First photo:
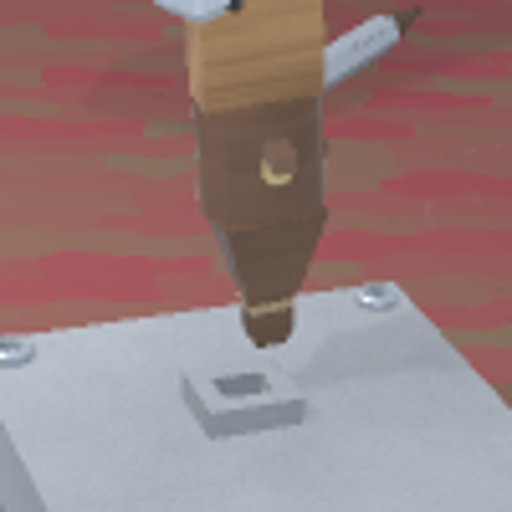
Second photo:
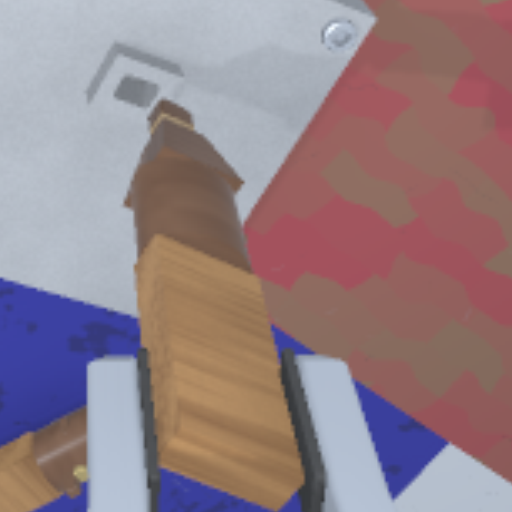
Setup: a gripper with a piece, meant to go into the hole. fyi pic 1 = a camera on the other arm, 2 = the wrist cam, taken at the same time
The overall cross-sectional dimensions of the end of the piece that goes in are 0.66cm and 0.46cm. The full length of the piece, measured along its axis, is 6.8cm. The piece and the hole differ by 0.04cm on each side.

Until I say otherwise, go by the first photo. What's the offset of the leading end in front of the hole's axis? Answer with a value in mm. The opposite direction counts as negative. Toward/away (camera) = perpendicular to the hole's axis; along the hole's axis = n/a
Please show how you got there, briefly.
The first photo: leading end at [268, 340], hole at [243, 384]
The second photo: leading end at [168, 108], hole at [136, 92]
Let g be the gap along the axis, d the offset away from the first photo's camera, and s the offset to the right in the first photo
s ≈ 3.1 mm
In the first photo it looks 6.3 mm out along the axis: 0.86 g + 0.52 d = 6.3
In the second photo it looks 4.4 mm across the axis (right is positive): 0.91 d + 0.42 s = 4.4
Solving: g = 5.3 mm, d = 3.4 mm
Answer: -3.4
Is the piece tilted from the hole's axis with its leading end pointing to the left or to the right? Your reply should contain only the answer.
Right
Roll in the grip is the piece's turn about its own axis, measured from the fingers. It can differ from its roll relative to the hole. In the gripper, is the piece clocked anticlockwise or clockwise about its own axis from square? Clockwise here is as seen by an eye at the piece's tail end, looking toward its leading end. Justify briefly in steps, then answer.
Across its leading end, its midline runs from [253, 343] to [282, 336]
Square in the fingers, that would run from [258, 346] to [278, 333]
So it's rolled about 29° clockwise
Answer: Clockwise
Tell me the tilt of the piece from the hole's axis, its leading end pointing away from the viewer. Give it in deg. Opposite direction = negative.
4
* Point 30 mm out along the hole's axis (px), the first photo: [253, 188]
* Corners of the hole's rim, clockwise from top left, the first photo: [210, 378], [260, 370], [275, 390], [224, 398]
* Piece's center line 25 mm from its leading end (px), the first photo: [261, 183]
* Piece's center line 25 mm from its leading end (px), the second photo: [185, 205]
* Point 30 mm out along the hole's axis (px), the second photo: [173, 207]
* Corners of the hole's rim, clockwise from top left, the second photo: [125, 73], [161, 86], [147, 110], [111, 97]
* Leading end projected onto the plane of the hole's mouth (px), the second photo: [162, 91]
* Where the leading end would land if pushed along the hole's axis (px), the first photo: [266, 372]
